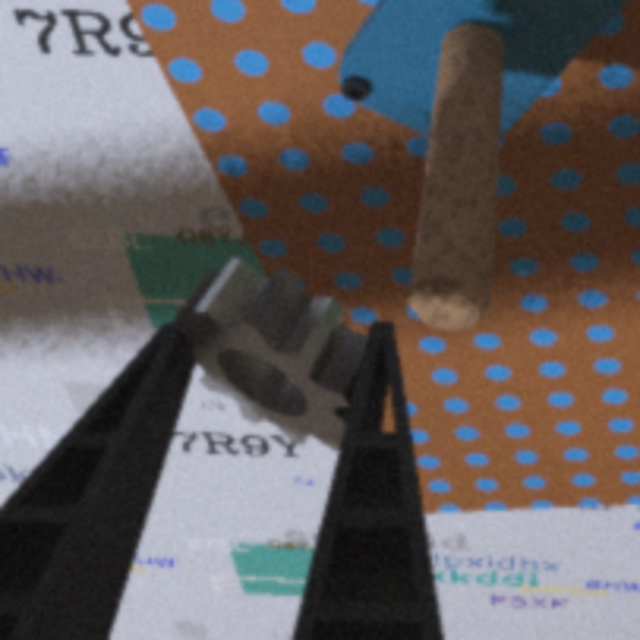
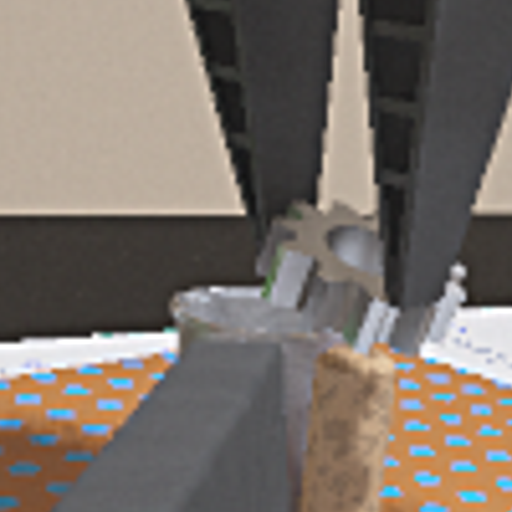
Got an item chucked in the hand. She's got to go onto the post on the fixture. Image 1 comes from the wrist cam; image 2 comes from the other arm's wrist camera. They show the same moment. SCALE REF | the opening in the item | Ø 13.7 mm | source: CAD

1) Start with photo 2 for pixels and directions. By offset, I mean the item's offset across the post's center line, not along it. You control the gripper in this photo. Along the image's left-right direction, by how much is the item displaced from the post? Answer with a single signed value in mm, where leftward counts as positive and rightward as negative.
+1.6 mm
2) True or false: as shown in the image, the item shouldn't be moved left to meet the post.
True
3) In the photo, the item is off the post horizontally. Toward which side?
The left side
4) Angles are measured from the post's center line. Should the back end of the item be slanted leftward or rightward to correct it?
It should be slanted leftward.
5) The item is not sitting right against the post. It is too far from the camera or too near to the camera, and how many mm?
Too near to the camera, by 25.1 mm.
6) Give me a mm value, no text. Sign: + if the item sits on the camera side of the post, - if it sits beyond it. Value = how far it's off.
25.1
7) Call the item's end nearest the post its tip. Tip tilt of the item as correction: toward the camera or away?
As correction, the tip should be tilted 15° toward the camera.
